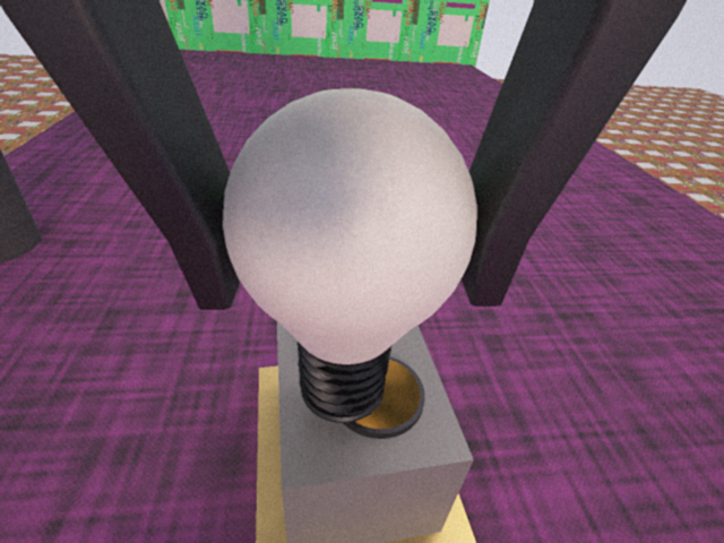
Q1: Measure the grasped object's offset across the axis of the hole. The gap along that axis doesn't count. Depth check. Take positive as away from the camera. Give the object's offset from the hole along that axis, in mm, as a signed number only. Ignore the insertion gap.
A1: -5
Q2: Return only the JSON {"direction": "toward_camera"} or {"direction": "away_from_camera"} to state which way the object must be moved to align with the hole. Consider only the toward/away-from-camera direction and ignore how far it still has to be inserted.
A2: {"direction": "away_from_camera"}
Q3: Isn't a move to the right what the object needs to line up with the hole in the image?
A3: Yes
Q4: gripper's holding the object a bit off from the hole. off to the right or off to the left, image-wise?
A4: to the left
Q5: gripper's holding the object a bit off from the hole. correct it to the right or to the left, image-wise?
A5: to the right
